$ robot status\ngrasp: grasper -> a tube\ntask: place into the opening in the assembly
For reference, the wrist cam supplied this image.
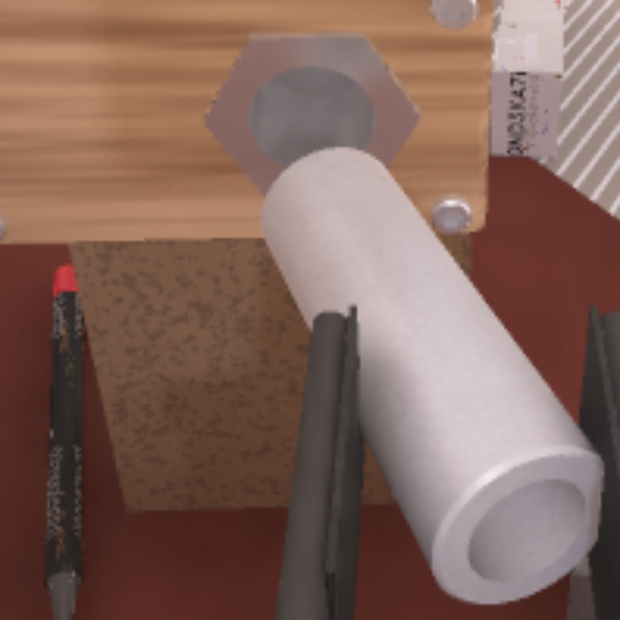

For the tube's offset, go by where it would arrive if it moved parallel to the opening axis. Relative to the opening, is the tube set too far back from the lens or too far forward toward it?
Too far forward toward the lens, 1.5 mm.

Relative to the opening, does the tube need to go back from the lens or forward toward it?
Back from the lens, 1.5 mm.

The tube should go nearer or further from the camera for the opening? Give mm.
Further, 1.5 mm.

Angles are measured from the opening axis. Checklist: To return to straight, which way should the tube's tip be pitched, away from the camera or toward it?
The tip should be pitched 7° toward the camera.

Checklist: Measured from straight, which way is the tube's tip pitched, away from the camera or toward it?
The tip is pitched 7° away from the camera.

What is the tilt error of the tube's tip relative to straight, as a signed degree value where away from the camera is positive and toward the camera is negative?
+7°

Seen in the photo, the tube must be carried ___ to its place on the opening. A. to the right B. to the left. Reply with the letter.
B

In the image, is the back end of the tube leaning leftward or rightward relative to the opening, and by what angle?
Rightward, 20°

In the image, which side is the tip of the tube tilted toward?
Left

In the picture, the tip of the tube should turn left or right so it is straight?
right
